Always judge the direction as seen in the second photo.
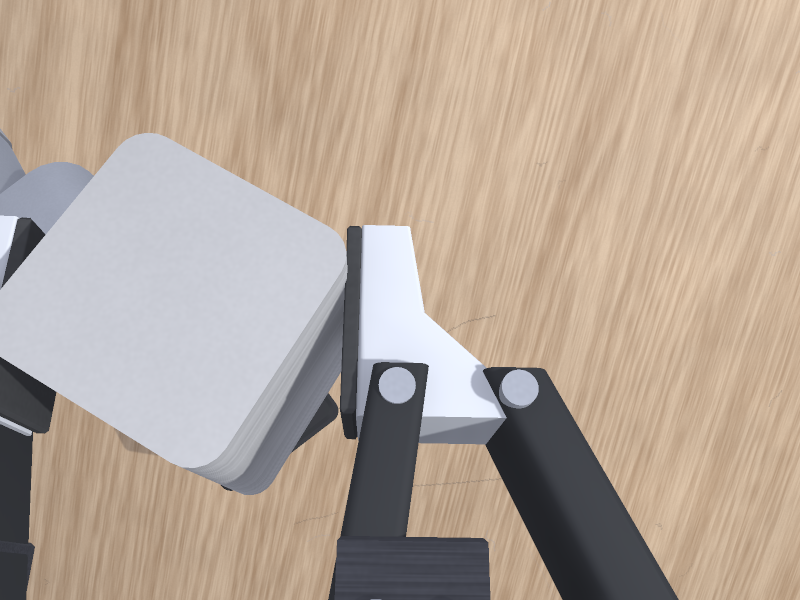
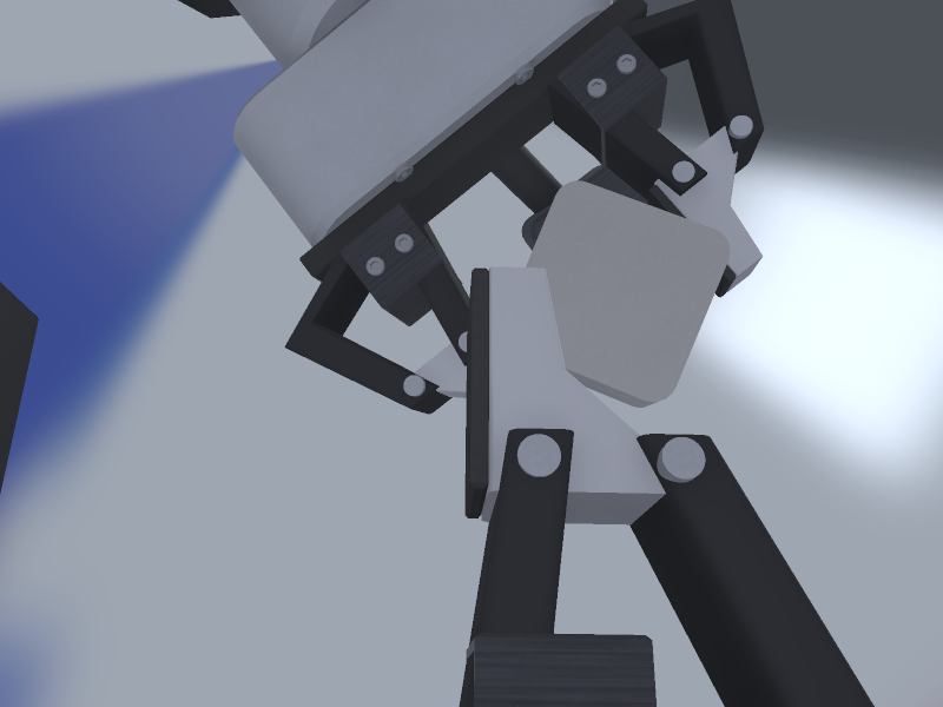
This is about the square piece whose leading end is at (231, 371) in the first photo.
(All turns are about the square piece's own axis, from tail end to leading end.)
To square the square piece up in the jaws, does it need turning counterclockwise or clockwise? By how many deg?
29 deg clockwise
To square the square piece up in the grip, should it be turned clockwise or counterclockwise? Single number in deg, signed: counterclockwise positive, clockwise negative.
-29
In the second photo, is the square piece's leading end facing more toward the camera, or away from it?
Toward
